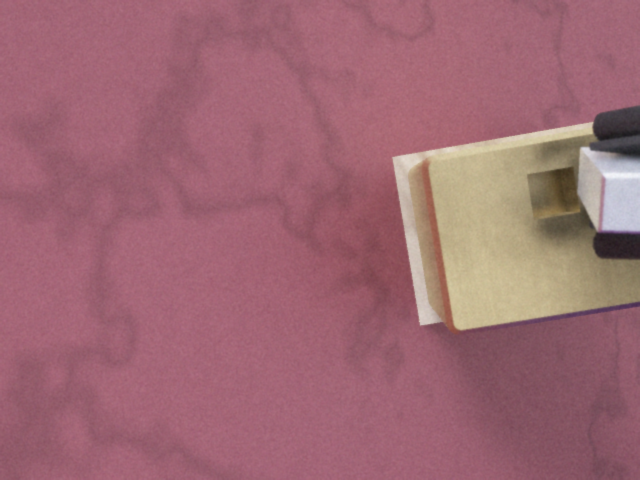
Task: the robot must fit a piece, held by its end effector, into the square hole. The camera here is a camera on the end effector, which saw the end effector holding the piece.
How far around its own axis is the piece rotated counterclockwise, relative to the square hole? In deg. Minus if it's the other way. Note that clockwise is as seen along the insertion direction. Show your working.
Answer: Across its tip, its midline runs from (581, 169) to (625, 170)
Matched to the square hole, that would run from (581, 173) to (625, 166)
So it's rolled about 10° clockwise
=> -10

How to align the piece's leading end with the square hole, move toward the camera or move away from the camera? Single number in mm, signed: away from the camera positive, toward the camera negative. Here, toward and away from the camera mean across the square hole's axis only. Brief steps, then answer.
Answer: Tip at (603, 170), square hole at (553, 193)
Gap along the axis ≈ 3.6 mm
Pushed straight in, it lands at (596, 171)
Its miss has a component of 44.5 px away from the camera
Scale that way ≈ 5.17 px/mm
Offset = 44.5 / 5.17 = 8.6 mm
=> -8.6

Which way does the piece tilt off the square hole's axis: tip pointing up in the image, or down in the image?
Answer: Up

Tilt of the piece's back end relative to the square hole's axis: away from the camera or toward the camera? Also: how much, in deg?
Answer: Toward, 14°
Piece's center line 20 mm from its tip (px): (618, 187)
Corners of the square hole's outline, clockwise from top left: (526, 174), (573, 166), (580, 212), (533, 220)
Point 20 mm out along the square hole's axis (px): (589, 191)
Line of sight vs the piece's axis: 11°
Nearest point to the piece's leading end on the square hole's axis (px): (559, 192)
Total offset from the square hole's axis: 9.3 mm
